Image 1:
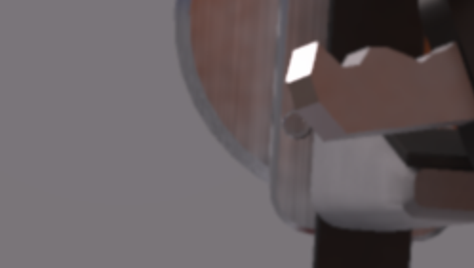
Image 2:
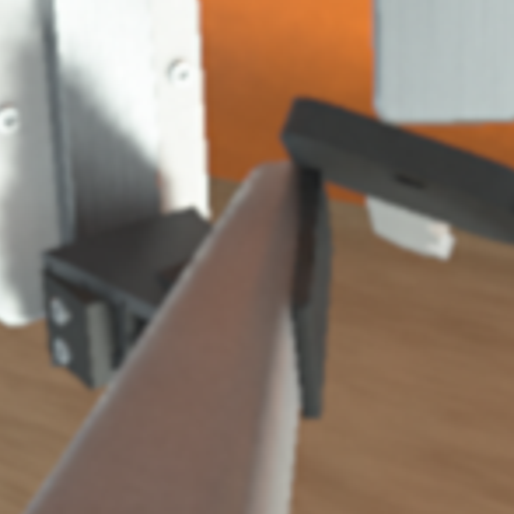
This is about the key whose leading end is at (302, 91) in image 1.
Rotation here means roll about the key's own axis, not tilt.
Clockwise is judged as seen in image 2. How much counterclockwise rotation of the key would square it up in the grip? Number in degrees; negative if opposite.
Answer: 24
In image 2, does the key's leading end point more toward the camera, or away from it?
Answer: away
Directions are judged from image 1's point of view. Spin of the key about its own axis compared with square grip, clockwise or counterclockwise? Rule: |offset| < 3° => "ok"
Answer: counterclockwise
